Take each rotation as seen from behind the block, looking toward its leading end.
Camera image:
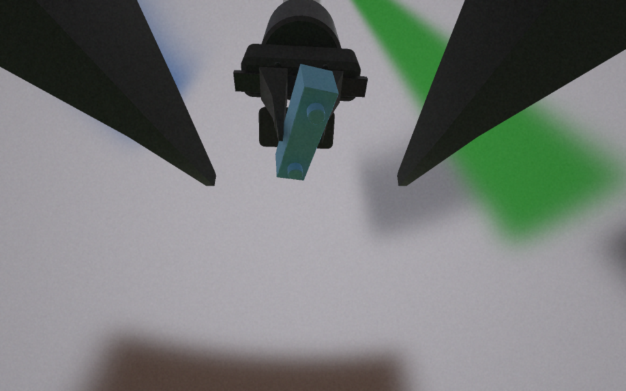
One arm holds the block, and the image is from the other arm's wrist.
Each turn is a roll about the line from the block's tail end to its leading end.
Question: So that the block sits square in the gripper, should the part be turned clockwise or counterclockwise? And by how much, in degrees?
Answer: clockwise, 13°
